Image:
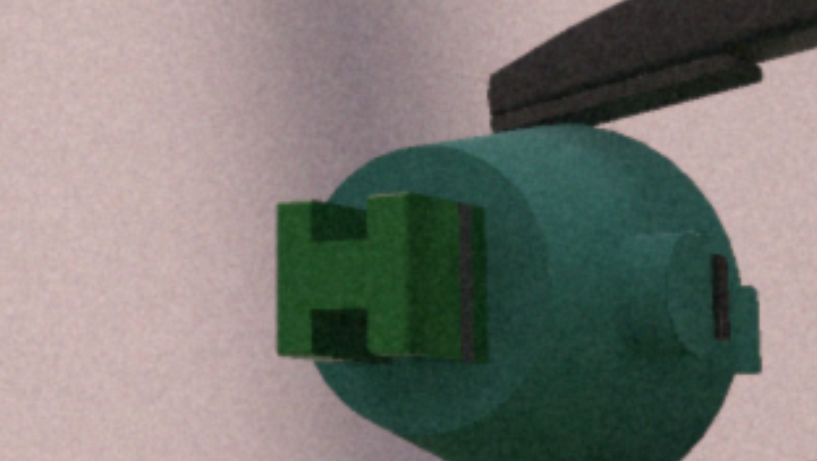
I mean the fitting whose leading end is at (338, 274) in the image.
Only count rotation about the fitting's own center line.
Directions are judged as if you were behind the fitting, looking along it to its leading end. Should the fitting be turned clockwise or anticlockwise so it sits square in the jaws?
clockwise
